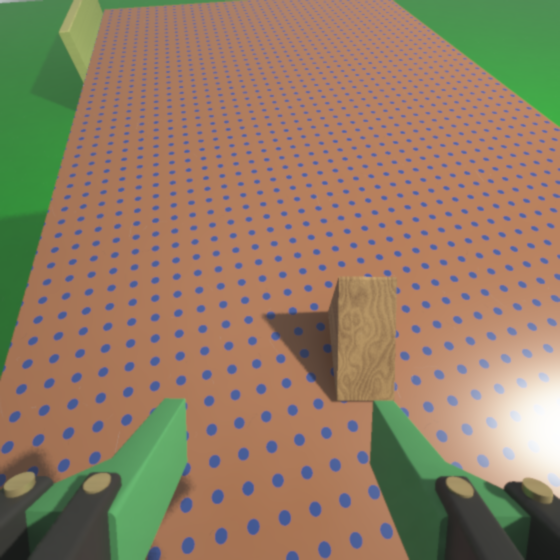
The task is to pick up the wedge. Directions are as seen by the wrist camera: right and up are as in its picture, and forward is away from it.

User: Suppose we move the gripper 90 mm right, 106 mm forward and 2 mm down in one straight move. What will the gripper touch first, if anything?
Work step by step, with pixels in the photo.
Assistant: Path of the gripper's tip: (278, 432) to (411, 355)
Height above the table: 84 mm to -6 mm
After 106 mm, a finger hits the wedge at (337, 382).
Answer: The wedge
